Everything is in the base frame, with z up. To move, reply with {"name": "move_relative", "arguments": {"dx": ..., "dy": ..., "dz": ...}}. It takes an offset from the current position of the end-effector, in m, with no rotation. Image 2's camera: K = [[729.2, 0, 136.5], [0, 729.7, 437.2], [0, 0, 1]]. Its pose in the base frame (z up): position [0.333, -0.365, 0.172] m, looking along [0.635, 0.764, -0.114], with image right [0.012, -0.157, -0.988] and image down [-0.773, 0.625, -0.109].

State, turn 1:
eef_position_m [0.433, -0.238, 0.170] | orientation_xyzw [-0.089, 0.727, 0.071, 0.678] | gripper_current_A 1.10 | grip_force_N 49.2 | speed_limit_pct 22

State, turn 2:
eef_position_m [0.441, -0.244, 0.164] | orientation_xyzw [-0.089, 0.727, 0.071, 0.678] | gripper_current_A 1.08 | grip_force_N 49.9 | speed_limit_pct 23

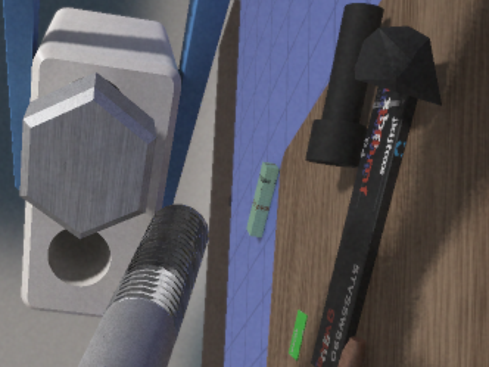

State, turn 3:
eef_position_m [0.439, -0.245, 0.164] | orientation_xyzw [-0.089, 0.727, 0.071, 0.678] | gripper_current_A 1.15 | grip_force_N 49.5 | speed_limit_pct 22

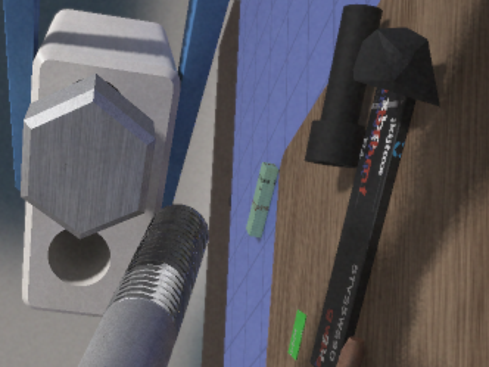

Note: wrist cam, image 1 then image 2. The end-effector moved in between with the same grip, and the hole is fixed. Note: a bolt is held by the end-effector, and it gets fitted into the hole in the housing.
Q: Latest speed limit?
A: 22%
